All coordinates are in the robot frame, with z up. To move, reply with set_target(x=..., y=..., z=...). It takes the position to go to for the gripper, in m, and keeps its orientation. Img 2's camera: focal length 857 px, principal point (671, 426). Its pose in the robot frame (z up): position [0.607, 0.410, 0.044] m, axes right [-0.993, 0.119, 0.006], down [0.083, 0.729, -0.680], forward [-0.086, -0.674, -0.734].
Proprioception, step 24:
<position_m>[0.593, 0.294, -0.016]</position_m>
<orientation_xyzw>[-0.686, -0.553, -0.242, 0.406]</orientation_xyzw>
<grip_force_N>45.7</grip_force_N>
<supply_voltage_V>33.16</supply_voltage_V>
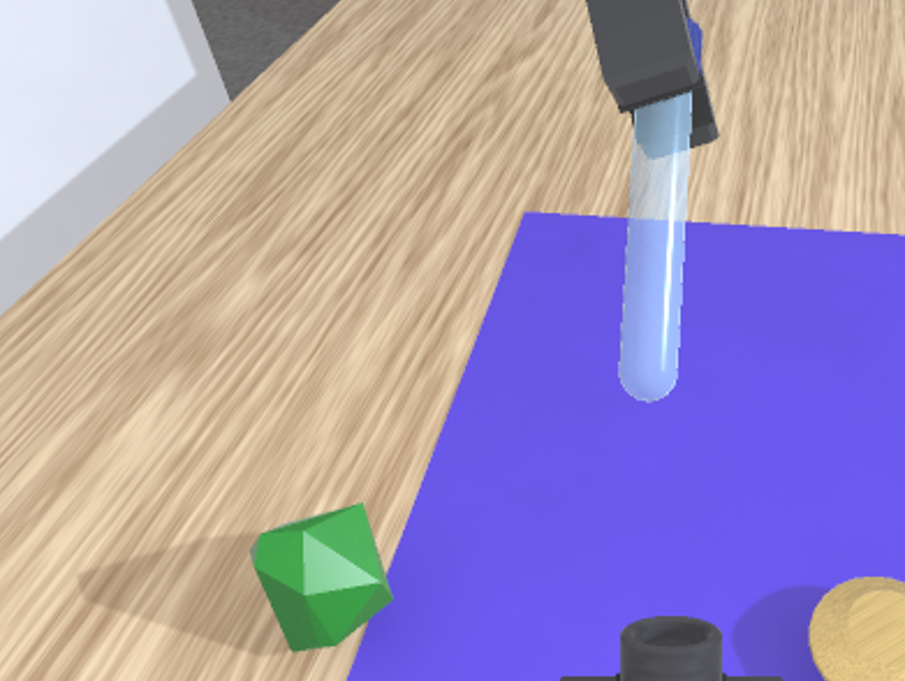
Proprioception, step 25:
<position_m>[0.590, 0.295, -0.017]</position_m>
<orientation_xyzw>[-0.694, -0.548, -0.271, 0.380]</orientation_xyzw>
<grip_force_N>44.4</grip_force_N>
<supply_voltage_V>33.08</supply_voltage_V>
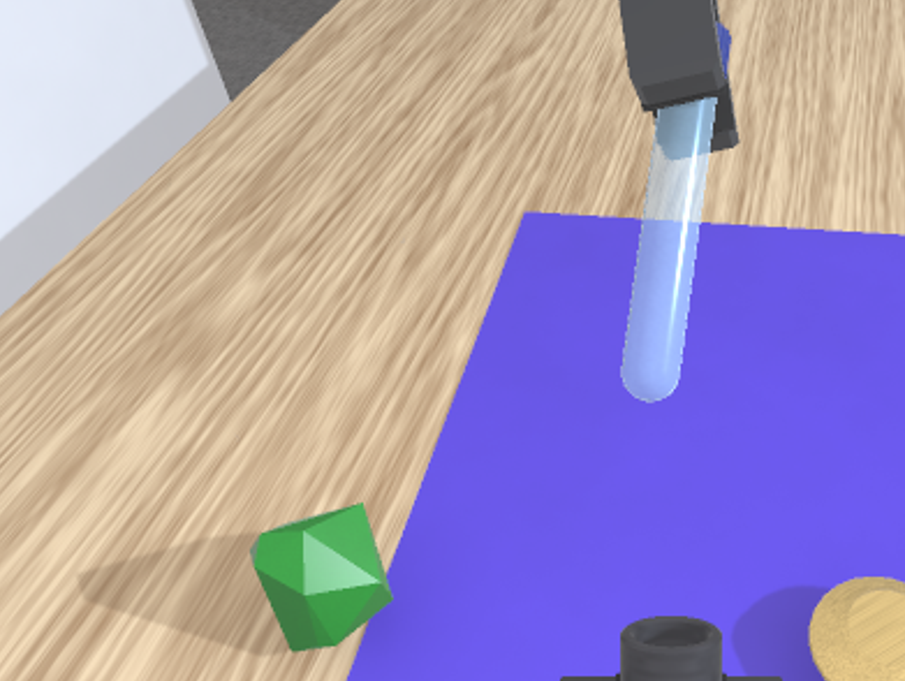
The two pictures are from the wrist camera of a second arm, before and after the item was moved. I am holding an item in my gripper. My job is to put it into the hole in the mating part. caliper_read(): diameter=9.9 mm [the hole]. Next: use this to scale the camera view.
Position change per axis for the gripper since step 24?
[-0.003, 0.001, -0.001]

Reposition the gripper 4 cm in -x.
set_target(x=0.550, y=0.295, z=-0.017)
